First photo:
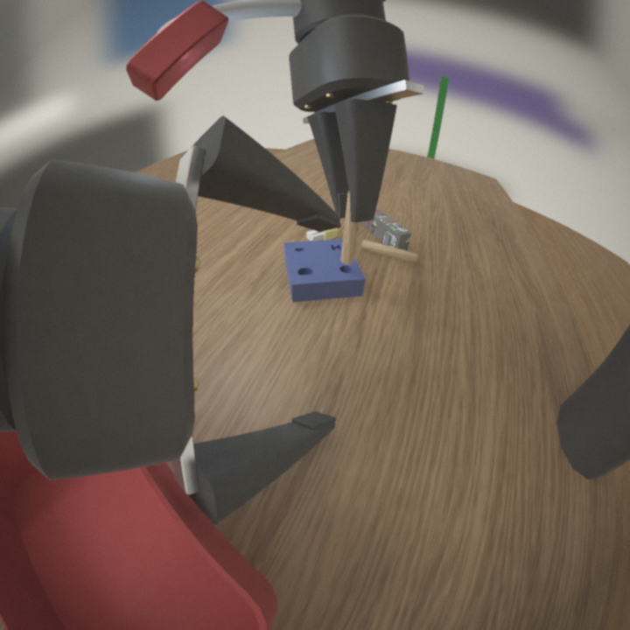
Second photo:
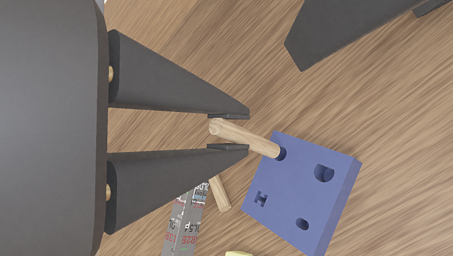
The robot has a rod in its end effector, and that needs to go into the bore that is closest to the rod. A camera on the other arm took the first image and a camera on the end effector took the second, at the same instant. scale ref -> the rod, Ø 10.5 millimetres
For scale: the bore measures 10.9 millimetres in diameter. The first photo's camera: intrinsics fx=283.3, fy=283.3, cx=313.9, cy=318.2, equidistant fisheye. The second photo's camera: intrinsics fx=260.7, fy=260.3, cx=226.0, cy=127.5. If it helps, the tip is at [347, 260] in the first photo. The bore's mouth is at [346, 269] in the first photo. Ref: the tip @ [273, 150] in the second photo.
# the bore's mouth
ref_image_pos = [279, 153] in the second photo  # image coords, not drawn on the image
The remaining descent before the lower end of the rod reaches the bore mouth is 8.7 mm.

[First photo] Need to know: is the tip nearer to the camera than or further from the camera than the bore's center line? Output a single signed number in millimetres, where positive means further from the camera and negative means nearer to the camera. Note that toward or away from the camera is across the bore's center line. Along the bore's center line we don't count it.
0.1
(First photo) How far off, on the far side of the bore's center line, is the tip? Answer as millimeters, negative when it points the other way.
0.1
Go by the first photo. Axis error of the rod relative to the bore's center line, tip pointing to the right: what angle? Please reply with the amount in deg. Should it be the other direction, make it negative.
0
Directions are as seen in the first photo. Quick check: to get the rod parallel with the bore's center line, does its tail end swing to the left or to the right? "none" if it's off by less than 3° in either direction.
none
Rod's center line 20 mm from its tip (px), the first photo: [349, 239]
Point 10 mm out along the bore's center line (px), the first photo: [347, 259]
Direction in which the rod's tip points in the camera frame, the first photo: [-0.04, 0.70, 0.72]
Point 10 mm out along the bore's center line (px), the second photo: [272, 150]
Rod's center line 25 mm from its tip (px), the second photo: [252, 141]
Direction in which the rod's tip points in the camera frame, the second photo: [0.64, 0.29, 0.71]
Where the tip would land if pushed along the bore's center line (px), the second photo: [279, 153]
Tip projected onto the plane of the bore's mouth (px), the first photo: [346, 269]
